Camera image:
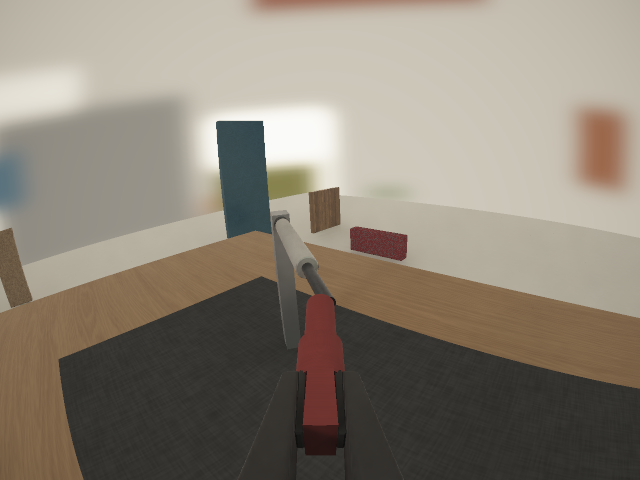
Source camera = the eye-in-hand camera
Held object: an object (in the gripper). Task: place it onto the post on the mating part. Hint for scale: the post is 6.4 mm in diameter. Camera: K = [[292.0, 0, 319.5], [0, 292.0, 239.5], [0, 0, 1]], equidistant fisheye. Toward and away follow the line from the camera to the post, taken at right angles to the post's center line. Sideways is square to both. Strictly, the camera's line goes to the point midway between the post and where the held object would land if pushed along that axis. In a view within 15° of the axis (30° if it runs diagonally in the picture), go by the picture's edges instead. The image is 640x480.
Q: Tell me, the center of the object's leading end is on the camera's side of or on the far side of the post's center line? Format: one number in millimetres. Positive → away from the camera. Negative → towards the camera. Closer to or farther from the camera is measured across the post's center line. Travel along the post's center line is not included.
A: -3
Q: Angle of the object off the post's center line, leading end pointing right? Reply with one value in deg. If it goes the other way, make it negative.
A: 15.3
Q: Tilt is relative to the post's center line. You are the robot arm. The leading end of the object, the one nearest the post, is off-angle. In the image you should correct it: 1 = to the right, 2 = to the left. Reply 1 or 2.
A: 2
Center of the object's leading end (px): (320, 305)
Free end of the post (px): (328, 303)
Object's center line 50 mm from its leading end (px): (320, 409)
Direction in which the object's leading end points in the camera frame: [0.00, -0.36, 0.93]
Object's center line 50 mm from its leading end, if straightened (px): (369, 392)
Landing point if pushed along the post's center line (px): (318, 302)
